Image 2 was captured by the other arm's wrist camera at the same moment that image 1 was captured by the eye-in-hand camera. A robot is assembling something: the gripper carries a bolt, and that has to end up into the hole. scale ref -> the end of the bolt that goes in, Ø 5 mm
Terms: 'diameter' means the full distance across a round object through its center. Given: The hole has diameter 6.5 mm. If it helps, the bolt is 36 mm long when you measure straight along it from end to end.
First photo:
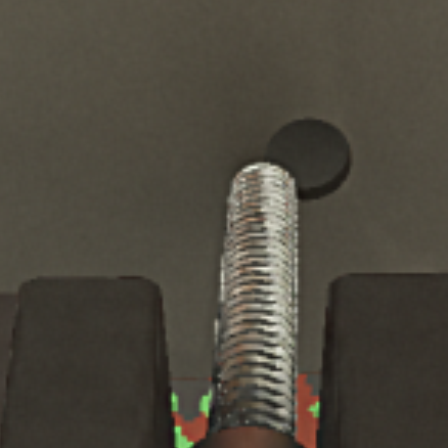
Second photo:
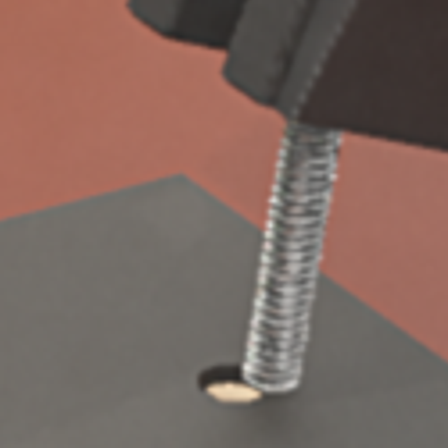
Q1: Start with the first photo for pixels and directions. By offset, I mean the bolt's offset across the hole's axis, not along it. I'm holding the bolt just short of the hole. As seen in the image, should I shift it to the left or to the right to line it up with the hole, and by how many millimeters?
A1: To the right, 3 mm
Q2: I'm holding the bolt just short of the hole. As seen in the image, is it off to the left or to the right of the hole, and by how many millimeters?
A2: To the left, 3 mm
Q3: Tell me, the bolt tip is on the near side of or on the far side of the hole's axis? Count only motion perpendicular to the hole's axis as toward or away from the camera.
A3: far side
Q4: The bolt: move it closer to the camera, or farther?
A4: Closer
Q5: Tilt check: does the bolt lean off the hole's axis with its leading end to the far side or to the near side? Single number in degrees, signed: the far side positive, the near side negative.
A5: -3
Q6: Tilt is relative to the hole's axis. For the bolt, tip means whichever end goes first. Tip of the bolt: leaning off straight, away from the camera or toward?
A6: Toward
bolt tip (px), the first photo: (263, 191)
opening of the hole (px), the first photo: (307, 160)
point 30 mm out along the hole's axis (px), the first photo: (336, 390)
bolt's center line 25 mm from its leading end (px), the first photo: (253, 401)
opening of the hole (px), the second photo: (233, 382)
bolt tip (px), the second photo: (270, 379)
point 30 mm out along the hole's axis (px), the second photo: (257, 62)
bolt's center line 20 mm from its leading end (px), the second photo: (305, 171)
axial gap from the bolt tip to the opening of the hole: 2 mm
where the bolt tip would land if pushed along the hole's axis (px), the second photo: (269, 394)
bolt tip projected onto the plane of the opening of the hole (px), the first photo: (262, 182)
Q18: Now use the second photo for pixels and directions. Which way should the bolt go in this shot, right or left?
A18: It should go left.
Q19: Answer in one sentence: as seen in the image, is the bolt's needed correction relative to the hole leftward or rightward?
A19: Its needed correction is leftward.
